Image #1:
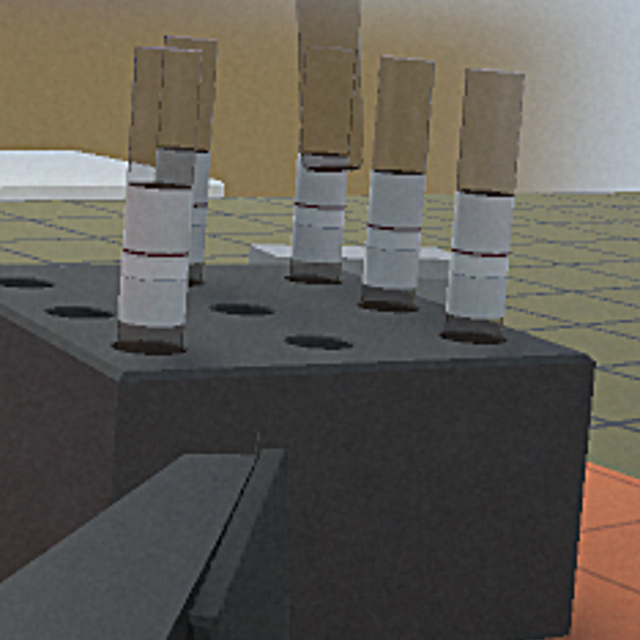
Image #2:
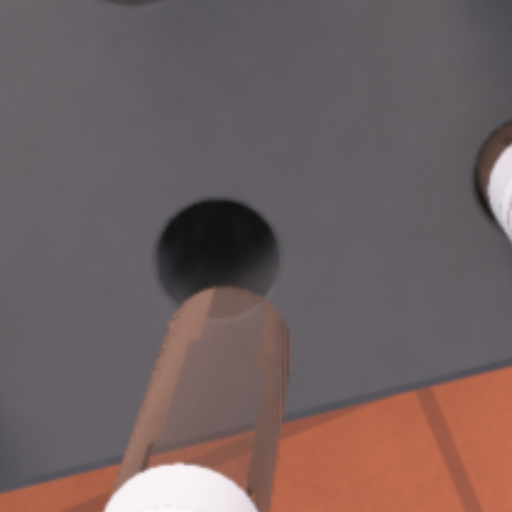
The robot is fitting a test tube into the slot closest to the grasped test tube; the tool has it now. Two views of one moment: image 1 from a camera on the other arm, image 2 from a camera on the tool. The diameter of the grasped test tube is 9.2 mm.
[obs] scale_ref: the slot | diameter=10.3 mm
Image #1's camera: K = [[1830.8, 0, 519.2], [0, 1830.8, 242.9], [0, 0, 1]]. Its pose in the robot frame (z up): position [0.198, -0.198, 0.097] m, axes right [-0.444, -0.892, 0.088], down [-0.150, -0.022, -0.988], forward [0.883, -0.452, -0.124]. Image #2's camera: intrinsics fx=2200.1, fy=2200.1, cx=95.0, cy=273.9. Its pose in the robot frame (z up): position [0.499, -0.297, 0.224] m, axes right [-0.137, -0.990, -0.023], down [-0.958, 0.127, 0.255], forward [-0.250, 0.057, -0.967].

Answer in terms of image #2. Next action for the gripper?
Swing the test tube's back end 6 degrees right, pivoting on its tip. Then guide it straight in.
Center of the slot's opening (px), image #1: [320, 342]
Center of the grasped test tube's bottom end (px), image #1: [332, 168]
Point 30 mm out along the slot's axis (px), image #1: [335, 144]
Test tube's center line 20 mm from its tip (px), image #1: [329, 33]
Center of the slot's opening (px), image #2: [217, 260]
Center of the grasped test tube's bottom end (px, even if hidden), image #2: [228, 344]
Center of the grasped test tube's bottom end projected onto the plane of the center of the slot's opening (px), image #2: [217, 254]
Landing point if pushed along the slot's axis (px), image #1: [319, 341]
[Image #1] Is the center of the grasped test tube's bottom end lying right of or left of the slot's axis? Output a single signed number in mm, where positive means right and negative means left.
-0.2
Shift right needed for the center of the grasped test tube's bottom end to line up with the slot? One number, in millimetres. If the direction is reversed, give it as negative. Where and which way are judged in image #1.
+0.2
